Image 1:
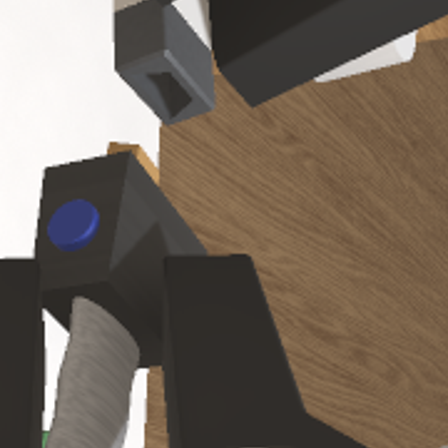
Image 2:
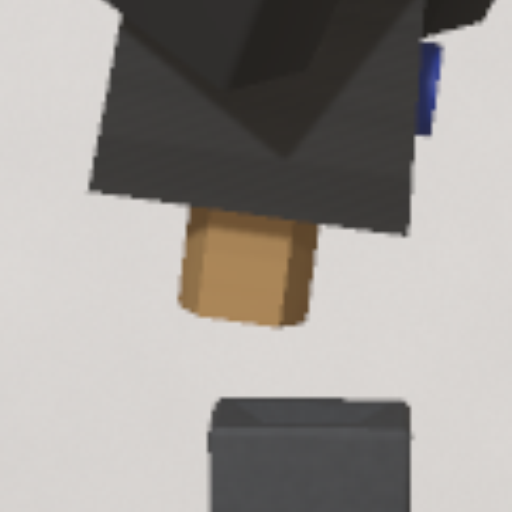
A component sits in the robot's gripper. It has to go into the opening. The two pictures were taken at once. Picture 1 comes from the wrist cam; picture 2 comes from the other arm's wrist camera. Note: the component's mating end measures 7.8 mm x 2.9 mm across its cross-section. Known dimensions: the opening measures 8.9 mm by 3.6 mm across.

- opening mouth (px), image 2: (310, 412)
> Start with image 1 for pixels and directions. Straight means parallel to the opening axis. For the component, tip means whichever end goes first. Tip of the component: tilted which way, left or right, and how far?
10° to the right
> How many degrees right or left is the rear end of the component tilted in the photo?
10° left.
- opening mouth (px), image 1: (166, 92)
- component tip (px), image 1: (138, 160)
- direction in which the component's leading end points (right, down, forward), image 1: [0.15, -0.85, 0.51]
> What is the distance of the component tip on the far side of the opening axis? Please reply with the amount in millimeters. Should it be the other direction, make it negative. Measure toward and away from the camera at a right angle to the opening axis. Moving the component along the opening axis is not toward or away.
6.6
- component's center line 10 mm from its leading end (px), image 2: (261, 147)
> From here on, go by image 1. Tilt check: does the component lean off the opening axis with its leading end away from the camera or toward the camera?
away
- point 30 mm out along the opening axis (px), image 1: (178, 352)
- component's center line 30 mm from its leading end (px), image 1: (92, 410)
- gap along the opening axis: 3.8 mm
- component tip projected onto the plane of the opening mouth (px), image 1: (137, 131)
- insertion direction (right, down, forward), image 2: [0.00, 0.92, 0.40]
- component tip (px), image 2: (239, 318)
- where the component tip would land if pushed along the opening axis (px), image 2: (240, 380)
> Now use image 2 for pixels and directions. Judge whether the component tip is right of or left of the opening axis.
left
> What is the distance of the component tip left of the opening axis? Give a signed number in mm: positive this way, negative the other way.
4.1
